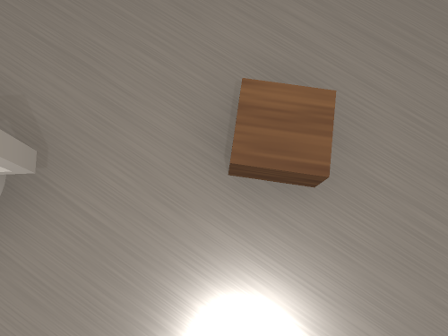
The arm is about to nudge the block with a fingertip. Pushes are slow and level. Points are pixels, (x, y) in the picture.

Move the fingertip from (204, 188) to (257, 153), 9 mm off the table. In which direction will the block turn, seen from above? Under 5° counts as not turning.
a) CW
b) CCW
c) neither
c

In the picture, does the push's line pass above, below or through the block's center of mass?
Through it

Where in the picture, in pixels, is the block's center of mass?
(279, 134)
